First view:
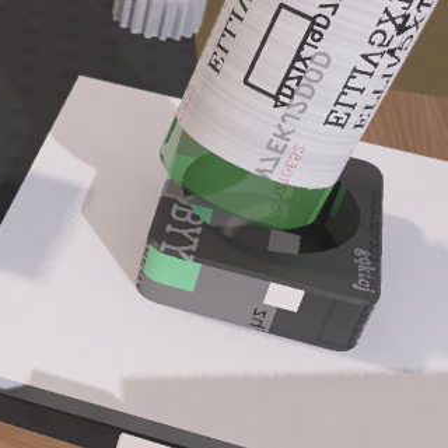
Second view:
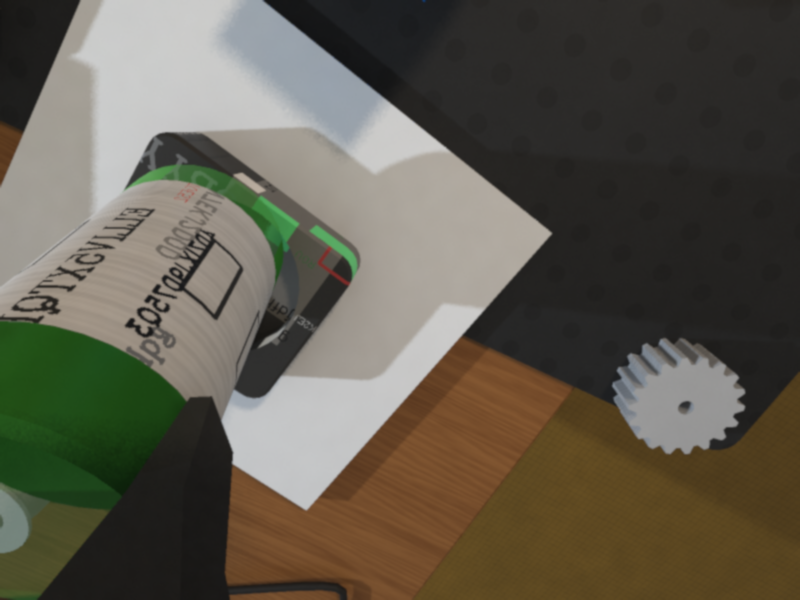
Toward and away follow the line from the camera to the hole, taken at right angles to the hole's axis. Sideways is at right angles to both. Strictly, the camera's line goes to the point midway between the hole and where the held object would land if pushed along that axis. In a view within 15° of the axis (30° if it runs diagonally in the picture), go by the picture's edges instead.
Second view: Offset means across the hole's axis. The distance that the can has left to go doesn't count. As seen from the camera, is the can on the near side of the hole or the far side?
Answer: near
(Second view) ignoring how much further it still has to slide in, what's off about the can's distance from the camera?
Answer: it's too close
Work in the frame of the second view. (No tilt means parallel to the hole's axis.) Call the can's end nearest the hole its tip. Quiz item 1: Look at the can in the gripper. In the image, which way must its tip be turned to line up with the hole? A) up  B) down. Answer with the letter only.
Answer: B
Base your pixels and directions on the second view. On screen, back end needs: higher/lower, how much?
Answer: Higher, 15°
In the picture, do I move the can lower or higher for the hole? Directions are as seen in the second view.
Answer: Move it lower in the picture.
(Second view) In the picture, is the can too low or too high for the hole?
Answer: It's too high in the picture.
